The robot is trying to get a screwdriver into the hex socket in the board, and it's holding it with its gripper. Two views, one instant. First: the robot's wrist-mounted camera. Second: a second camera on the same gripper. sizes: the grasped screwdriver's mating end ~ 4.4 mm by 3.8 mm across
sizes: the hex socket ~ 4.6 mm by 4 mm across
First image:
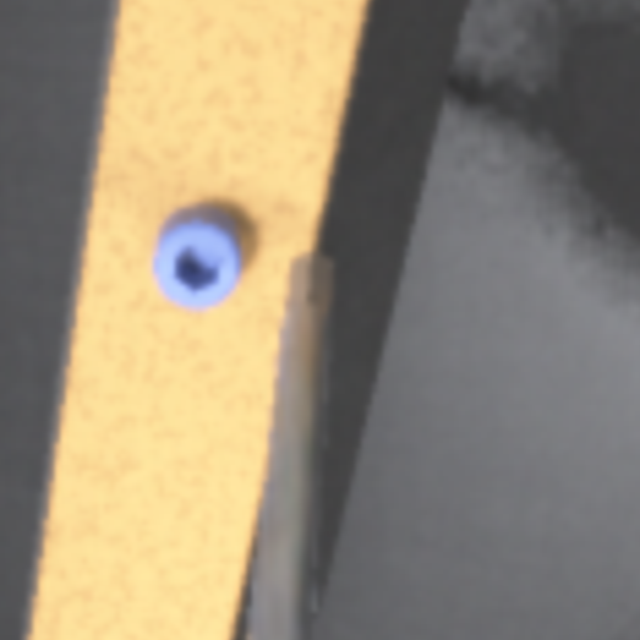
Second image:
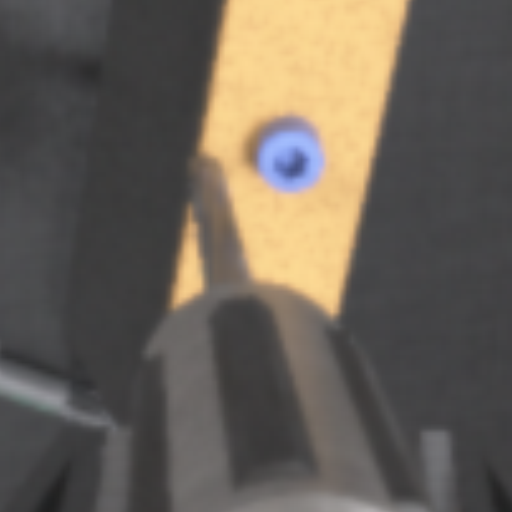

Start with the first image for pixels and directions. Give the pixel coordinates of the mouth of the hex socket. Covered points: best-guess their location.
[197, 267]
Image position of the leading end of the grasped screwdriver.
[311, 269]
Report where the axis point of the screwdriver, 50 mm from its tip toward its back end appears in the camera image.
[280, 624]
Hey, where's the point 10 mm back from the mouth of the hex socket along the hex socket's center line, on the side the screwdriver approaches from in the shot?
[194, 305]
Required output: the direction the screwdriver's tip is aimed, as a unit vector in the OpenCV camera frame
[0.08, -0.68, 0.73]
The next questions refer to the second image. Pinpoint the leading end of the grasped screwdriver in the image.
[204, 169]
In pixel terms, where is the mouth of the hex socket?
[290, 163]
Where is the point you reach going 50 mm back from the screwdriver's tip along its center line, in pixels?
[226, 276]
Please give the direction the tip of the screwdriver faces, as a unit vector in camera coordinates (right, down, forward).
[-0.10, -0.23, 0.97]
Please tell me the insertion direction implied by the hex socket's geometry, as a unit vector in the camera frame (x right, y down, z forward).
[-0.03, -0.40, 0.92]
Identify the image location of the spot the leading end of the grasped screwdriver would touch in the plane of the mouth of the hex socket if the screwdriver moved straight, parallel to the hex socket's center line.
[205, 165]
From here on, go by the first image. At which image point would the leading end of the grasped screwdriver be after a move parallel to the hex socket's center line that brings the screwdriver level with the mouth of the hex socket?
[310, 264]
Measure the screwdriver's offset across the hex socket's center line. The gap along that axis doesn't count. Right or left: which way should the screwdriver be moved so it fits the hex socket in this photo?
left
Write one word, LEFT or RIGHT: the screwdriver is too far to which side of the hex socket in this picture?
RIGHT
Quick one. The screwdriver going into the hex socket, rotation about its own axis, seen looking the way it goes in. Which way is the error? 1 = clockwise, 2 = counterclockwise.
2
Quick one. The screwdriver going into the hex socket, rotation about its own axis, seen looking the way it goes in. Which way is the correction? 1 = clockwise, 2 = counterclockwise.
1
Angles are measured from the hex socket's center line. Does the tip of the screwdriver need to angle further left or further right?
Further left
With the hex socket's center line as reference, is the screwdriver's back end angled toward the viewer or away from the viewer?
Away
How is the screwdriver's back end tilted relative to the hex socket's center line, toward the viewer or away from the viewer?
Away
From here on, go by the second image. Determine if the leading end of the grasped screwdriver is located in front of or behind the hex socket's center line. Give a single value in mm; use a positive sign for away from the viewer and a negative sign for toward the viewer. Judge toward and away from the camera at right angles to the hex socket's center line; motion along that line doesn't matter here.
0.4
